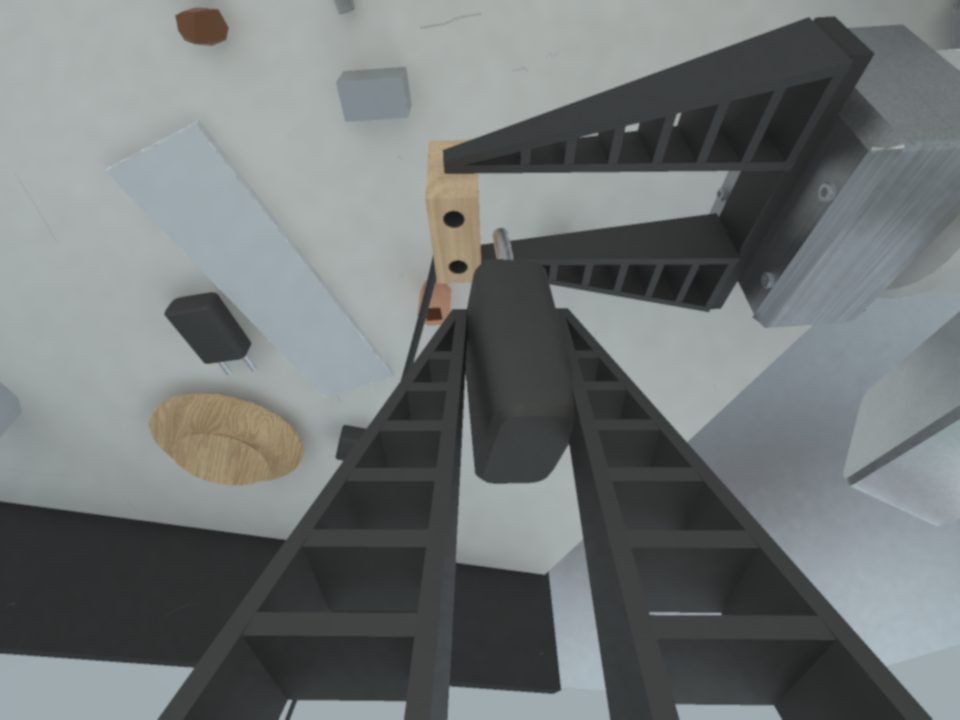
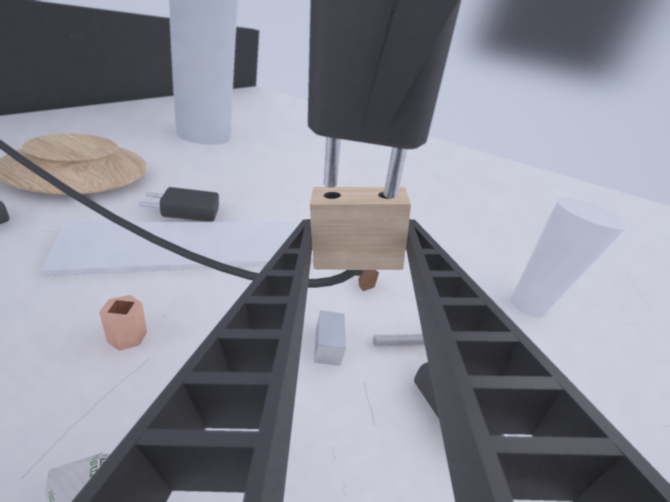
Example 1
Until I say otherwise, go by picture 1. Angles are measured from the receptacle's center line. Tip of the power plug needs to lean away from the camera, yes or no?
No
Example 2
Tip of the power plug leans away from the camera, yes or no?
Yes
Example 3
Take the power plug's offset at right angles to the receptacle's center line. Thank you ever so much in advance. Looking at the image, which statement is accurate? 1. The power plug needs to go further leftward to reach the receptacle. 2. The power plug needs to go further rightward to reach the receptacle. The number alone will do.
1
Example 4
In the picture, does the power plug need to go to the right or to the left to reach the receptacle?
It needs to go to the left.
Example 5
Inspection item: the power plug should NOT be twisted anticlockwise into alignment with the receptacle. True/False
False
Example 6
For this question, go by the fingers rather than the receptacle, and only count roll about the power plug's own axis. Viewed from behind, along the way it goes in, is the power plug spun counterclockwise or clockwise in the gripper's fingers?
clockwise
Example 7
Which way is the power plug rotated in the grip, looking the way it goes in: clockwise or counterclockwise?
clockwise
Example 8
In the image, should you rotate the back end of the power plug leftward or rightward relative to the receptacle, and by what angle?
Leftward, 4.1°
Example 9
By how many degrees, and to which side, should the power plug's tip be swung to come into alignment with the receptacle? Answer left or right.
4.1 degrees, right
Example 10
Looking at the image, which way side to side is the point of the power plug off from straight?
Left
